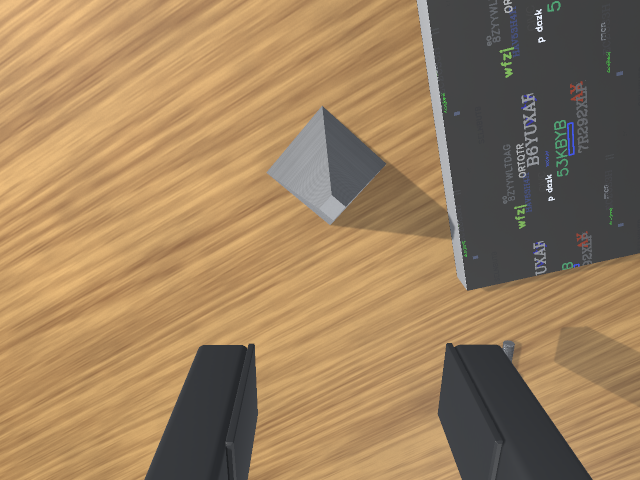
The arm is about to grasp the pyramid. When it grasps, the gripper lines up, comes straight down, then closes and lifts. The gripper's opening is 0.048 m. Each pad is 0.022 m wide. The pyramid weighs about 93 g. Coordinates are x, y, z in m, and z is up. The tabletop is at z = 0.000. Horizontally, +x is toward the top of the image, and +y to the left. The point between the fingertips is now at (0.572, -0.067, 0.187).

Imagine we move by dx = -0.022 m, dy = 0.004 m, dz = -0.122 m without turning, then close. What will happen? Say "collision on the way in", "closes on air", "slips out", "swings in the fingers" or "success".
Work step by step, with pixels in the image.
Open fingertips: (276, 268) and (367, 268)
Their height above the table: 0.066 m
Way in: clear.
Between the pads: nothing. They close 0.015 m to the side of it.
Answer: closes on air
